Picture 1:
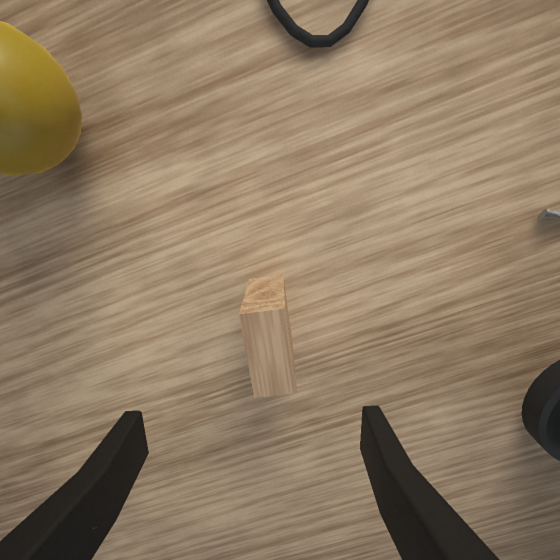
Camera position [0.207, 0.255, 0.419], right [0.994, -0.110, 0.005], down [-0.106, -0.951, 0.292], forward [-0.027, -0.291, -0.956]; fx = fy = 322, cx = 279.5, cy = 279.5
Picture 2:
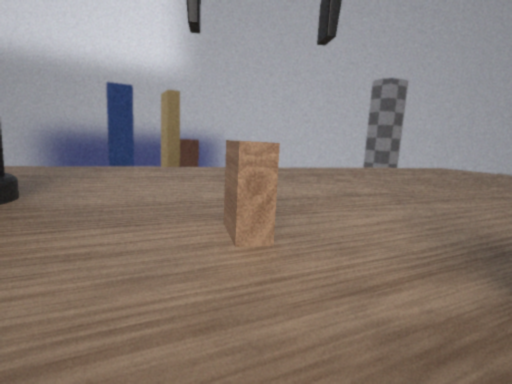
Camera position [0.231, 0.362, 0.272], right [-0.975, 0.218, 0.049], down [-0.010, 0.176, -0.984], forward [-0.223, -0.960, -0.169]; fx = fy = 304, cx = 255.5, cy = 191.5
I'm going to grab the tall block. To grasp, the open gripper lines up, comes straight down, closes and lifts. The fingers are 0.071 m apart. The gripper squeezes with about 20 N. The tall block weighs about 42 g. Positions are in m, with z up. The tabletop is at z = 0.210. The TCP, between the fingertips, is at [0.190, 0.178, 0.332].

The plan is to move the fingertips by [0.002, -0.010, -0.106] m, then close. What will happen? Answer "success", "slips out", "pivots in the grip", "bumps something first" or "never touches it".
success

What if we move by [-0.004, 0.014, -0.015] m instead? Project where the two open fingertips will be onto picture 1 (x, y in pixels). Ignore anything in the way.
[143, 371] and [339, 367]

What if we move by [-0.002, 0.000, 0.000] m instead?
[139, 433] and [355, 429]

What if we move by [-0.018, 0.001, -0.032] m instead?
[132, 377] and [299, 374]
